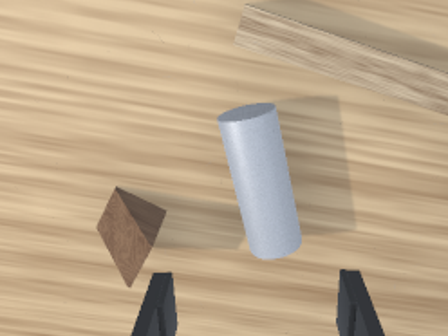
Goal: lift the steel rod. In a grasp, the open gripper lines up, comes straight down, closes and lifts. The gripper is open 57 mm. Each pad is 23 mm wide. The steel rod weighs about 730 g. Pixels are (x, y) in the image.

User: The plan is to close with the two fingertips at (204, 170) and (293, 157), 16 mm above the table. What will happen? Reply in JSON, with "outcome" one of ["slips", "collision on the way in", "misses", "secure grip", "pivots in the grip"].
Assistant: {"outcome": "secure grip"}
